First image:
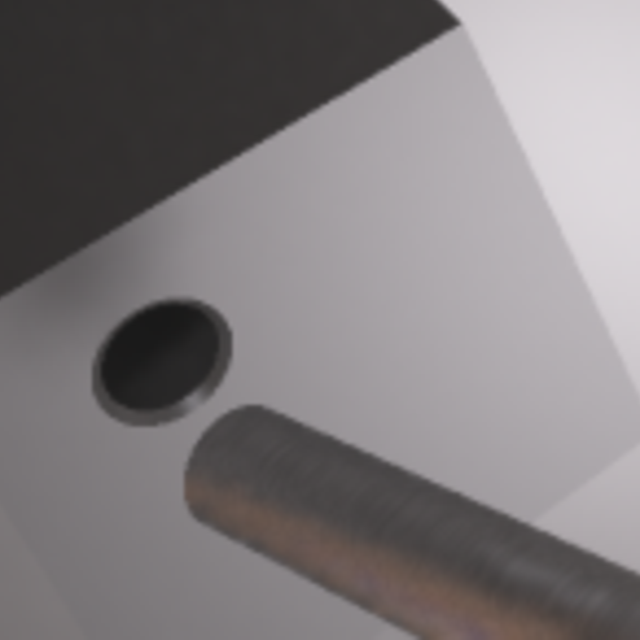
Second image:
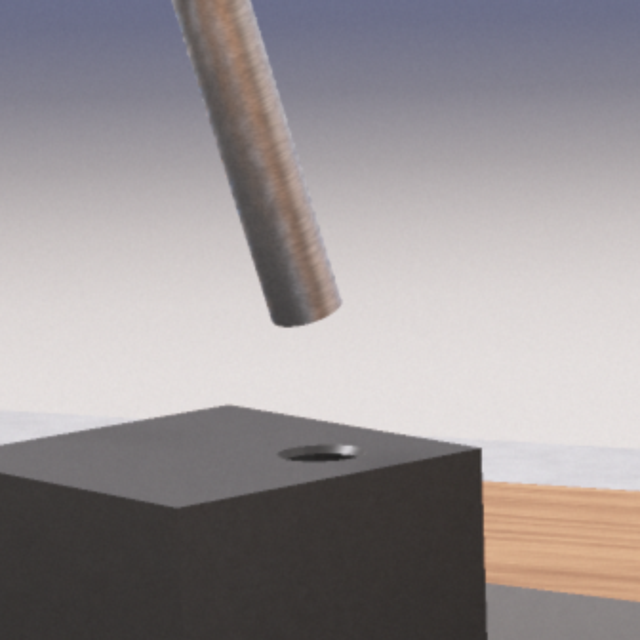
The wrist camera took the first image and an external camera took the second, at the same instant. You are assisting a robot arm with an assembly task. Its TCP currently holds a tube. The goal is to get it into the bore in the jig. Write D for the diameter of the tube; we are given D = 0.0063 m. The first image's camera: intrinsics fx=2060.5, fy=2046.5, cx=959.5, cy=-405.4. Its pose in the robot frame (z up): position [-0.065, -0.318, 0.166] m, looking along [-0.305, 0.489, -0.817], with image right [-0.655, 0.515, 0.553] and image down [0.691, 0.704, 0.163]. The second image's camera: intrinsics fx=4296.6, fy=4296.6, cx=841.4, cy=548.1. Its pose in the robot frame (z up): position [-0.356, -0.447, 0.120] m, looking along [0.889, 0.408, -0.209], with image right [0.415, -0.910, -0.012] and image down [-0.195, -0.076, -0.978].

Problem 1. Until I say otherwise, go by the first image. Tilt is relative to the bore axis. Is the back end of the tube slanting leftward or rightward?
It slants rightward.

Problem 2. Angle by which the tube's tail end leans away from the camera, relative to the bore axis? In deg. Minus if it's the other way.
-1.5

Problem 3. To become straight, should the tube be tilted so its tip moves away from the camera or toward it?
It should be tilted so its tip moves toward the camera.
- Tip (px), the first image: (238, 466)
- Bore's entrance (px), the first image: (163, 362)
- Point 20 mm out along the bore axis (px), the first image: (258, 549)
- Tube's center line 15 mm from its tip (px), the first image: (408, 549)
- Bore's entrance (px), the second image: (321, 453)
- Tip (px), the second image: (306, 310)
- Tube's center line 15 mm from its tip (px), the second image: (258, 152)
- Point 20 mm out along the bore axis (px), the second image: (313, 225)
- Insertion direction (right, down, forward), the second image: [0.01, 0.98, 0.21]
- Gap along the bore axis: 13 mm
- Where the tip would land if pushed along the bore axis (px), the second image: (312, 454)
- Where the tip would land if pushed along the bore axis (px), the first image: (180, 355)

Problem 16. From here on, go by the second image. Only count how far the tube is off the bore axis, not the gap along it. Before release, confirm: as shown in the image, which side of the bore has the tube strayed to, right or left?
Left

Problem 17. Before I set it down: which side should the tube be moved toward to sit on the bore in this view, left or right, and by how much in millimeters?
Right, 1 millimeter
